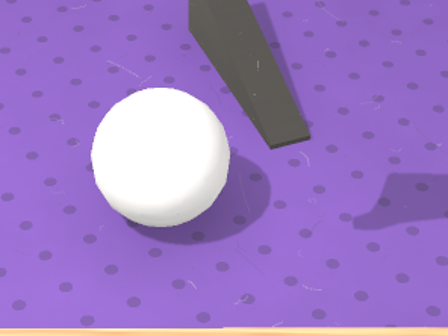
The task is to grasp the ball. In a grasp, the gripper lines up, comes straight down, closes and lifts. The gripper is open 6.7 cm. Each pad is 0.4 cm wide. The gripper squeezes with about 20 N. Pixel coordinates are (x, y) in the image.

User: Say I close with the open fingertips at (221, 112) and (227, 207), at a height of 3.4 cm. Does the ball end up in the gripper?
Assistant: No.
